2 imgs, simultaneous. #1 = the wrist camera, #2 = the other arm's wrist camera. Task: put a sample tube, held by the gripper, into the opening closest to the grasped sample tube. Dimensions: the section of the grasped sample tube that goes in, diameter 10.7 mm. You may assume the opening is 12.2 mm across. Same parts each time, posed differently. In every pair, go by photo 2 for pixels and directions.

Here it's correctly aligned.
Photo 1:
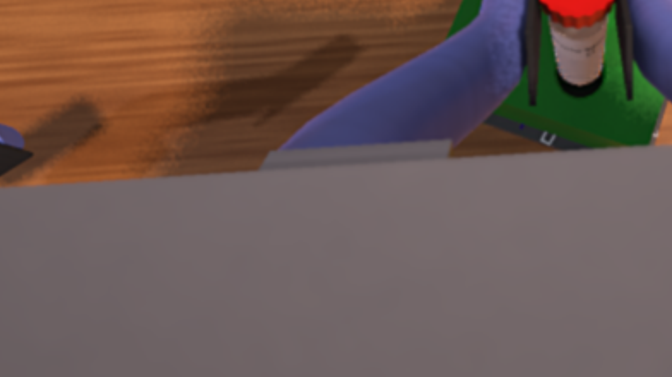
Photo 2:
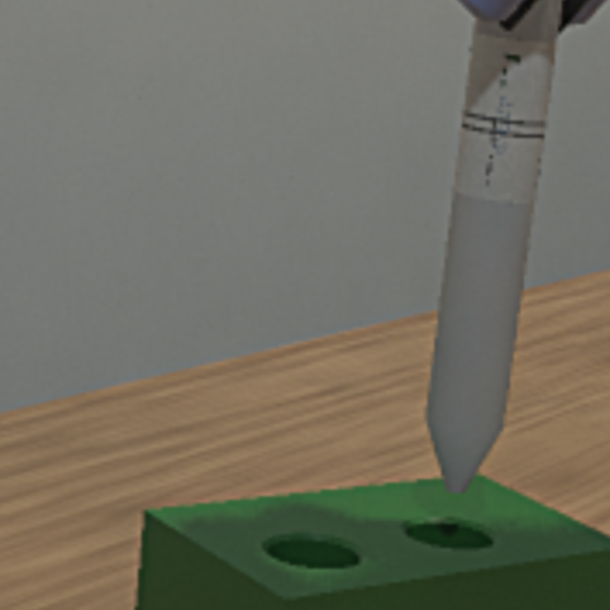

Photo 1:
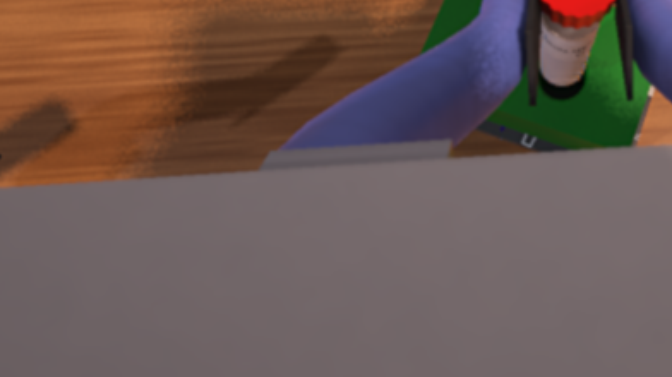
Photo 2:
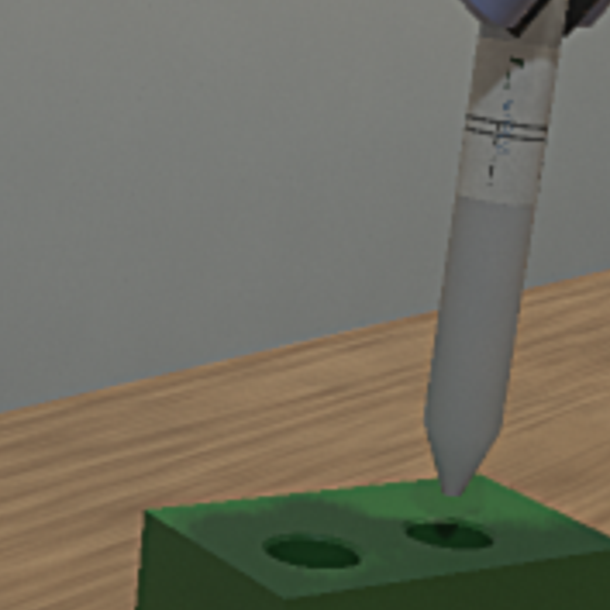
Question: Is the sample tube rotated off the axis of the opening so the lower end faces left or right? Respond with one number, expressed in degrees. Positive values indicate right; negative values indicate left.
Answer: -1
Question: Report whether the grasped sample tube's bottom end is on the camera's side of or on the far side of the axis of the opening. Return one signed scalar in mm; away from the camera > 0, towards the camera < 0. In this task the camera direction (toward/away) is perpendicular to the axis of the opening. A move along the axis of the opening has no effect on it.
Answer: 0
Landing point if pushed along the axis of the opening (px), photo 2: [446, 532]
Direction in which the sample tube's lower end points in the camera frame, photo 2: [-0.15, 0.96, 0.22]
